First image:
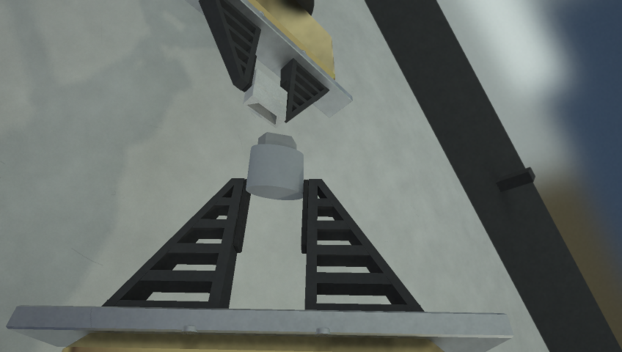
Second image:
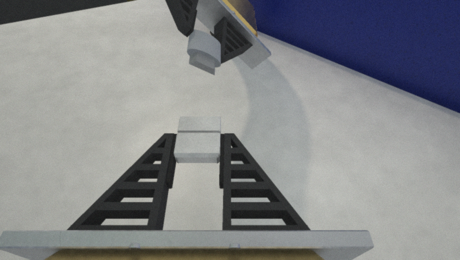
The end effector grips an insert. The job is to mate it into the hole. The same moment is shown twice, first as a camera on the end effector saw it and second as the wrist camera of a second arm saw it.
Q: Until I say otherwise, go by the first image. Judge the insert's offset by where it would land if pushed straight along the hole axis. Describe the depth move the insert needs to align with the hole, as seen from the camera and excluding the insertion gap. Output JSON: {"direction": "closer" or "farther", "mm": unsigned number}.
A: {"direction": "farther", "mm": 11.5}
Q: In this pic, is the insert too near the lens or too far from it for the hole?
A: Too near
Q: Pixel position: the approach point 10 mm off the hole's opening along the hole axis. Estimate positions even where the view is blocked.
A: (262, 126)
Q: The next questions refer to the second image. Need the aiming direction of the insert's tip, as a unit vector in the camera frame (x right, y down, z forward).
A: [0.02, 0.78, -0.62]
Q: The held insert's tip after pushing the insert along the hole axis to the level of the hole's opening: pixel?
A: (199, 103)
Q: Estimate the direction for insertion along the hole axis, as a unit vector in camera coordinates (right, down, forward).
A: [0.00, 0.78, -0.62]
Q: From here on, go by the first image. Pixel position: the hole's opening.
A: (264, 112)
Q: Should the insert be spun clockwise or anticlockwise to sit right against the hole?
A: clockwise
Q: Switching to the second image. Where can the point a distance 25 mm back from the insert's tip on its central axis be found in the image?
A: (205, 42)
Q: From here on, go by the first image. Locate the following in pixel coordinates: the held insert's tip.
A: (278, 137)
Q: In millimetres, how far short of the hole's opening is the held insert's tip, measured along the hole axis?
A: 28.0 mm
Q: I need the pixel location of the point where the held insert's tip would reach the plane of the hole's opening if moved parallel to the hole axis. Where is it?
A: (281, 95)
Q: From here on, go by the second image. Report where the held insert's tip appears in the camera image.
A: (203, 67)
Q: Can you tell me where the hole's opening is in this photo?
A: (200, 121)
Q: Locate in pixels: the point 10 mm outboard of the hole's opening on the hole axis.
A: (202, 107)
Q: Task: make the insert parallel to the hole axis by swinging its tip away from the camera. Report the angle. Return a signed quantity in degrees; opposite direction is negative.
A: 0
